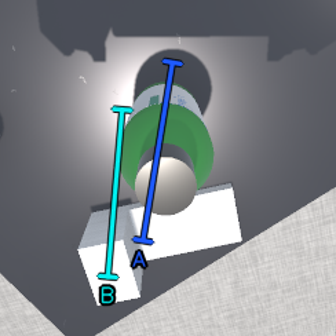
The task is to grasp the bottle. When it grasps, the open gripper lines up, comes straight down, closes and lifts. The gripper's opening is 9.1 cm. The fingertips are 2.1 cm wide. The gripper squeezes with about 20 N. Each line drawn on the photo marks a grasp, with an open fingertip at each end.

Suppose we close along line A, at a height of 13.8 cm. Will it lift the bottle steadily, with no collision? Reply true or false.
true
